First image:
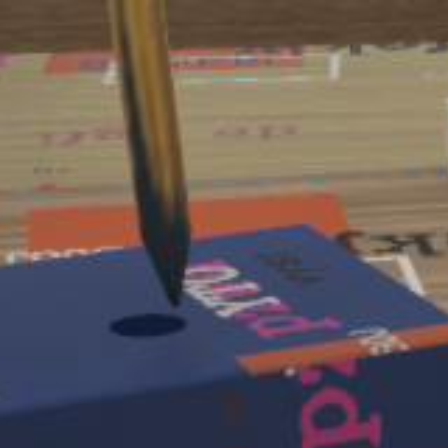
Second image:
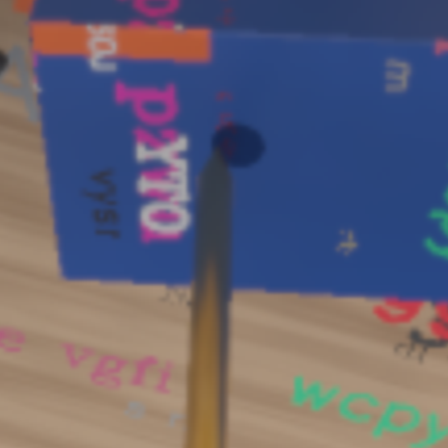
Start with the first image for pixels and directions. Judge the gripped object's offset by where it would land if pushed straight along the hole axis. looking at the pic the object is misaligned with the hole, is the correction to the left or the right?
to the left
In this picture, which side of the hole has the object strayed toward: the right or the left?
It has strayed toward the right.
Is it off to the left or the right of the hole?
right
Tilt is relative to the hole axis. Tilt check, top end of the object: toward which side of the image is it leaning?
Left
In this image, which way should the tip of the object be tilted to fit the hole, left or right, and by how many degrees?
Left, 3 degrees
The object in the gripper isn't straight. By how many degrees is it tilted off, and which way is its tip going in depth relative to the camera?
7°, tip away from the camera
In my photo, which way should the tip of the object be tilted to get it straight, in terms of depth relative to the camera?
Toward the camera
